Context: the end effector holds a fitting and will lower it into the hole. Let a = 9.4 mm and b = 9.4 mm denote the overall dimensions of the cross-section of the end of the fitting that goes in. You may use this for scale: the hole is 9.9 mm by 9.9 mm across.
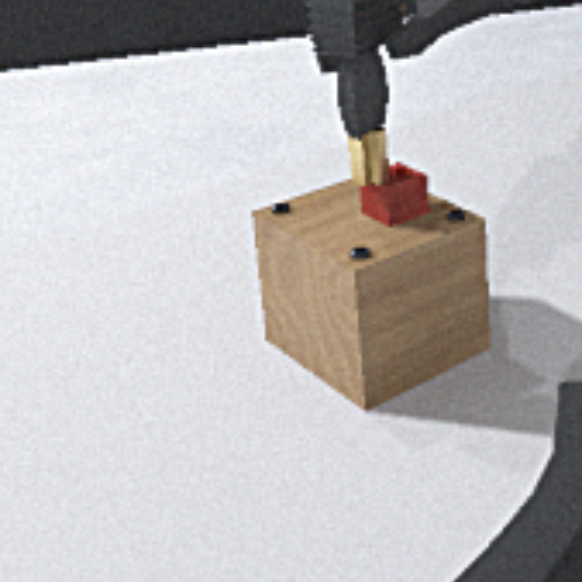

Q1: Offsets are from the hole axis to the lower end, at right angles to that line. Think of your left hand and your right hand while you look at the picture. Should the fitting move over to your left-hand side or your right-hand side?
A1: It should move over to the right-hand side.

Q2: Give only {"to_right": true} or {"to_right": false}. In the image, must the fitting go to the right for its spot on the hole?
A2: {"to_right": true}

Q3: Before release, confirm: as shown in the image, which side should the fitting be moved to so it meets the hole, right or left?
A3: Right
